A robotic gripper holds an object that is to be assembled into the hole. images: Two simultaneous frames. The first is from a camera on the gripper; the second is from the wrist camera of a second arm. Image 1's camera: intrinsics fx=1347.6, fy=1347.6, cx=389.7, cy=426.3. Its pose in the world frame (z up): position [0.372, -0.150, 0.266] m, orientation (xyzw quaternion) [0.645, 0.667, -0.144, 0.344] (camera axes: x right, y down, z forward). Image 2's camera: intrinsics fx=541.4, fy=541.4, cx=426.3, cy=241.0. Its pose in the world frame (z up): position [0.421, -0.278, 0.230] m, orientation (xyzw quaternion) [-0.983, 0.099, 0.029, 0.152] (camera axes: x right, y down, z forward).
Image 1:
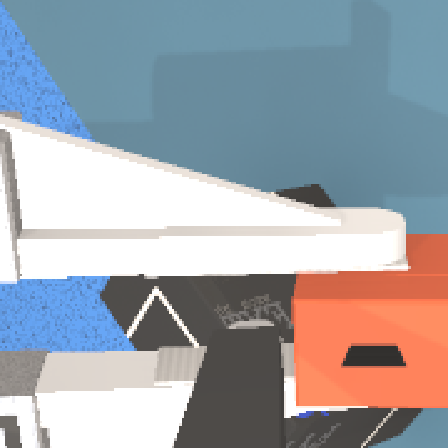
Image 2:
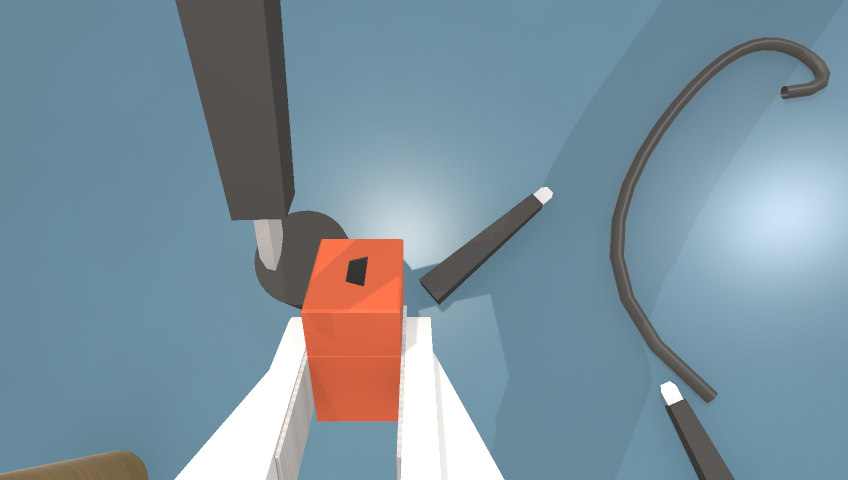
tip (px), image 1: x=252, y=325
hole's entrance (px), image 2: x=356, y=270
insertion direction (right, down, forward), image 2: [-0.01, 0.84, 0.55]
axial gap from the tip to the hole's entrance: 10.8 mm
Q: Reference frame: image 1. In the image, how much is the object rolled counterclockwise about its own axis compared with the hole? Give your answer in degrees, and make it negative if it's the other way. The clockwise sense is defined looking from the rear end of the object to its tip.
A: 3
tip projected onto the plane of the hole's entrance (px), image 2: x=285, y=327
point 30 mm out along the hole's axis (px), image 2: x=342, y=77
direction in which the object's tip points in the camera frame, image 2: [-0.01, 0.86, 0.50]
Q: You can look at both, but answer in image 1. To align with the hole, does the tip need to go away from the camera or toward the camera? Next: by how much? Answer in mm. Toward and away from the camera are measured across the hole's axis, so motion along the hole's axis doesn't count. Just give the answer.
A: away, 6.3 mm
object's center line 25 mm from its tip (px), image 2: x=240, y=53
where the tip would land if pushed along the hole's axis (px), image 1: x=262, y=288
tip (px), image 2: x=273, y=262
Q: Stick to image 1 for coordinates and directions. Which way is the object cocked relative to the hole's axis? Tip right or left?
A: left
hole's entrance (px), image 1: x=374, y=356
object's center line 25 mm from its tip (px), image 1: x=238, y=430
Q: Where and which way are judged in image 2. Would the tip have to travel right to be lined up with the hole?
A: yes
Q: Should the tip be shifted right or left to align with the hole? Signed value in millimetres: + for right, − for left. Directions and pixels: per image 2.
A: 11.1
